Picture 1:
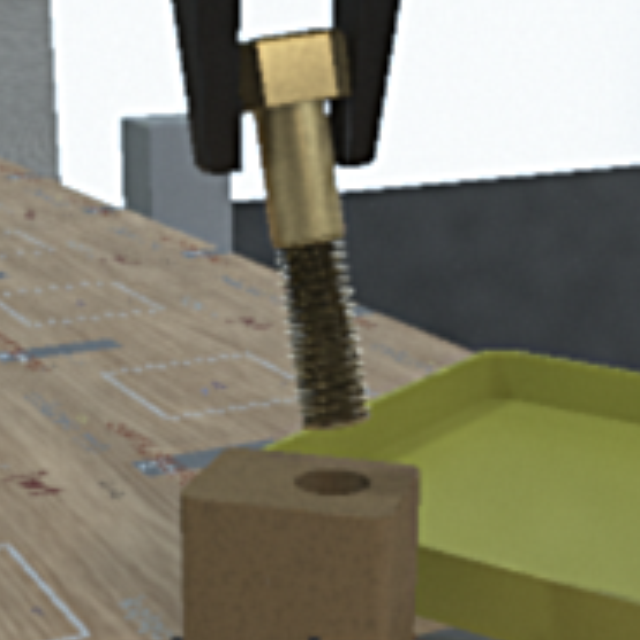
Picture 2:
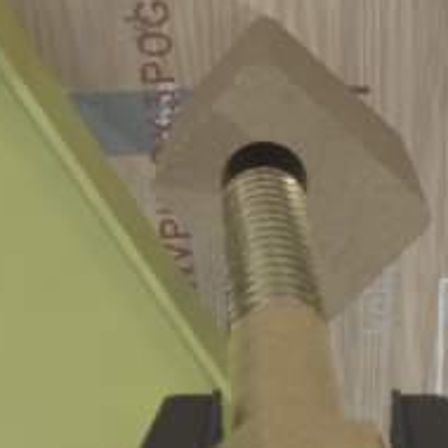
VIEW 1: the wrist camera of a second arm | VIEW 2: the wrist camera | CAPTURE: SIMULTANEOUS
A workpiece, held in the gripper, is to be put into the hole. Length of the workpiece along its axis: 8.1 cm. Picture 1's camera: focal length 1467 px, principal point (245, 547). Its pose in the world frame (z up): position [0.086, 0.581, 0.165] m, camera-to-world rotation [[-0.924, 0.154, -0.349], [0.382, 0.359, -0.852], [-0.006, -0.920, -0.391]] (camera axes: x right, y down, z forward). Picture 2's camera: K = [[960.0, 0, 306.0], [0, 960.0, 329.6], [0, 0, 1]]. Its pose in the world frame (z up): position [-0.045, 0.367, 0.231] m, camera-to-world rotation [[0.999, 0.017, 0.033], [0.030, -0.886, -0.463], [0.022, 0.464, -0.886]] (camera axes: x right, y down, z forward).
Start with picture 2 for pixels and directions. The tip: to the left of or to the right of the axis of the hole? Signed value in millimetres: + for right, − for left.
-0.1
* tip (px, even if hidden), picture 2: (263, 203)

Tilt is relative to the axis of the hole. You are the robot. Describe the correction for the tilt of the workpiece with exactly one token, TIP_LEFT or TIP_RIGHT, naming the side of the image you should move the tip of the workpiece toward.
TIP_RIGHT

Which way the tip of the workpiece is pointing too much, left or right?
It points too much to the left.
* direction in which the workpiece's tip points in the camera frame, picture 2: [-0.10, -0.63, 0.77]
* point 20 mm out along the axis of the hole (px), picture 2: (262, 220)
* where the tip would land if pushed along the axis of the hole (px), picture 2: (264, 178)
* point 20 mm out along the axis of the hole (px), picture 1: (333, 396)

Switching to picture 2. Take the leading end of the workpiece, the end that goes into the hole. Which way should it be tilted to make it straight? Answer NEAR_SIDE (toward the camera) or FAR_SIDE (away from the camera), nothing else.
FAR_SIDE

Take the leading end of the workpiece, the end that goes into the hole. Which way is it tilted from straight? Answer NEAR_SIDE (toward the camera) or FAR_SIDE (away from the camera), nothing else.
NEAR_SIDE

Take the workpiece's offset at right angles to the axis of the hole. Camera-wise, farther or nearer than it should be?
Nearer

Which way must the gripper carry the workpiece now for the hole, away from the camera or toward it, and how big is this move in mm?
Away from the camera, 1.0 mm.
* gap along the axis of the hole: 14.0 mm
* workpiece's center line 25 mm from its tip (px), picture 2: (272, 286)
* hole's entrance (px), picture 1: (332, 482)
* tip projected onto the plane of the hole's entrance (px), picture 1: (334, 483)
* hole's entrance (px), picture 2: (264, 183)
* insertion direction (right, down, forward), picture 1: [0.01, 0.92, 0.39]
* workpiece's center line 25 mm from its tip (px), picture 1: (318, 309)
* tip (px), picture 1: (335, 423)
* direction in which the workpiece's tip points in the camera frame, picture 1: [0.16, 0.96, 0.24]

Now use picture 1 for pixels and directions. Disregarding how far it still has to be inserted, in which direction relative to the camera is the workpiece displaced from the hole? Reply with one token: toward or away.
toward
